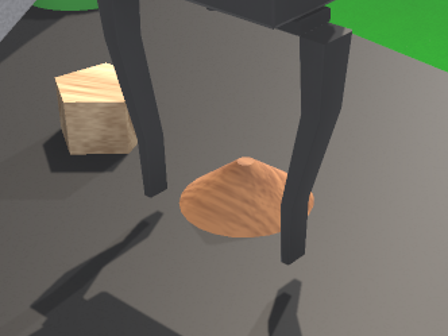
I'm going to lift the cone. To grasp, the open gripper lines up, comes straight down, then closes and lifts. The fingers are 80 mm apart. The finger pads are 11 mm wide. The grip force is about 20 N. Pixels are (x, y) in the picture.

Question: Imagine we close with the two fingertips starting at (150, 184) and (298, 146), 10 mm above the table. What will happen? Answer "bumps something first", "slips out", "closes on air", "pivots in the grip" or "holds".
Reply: slips out
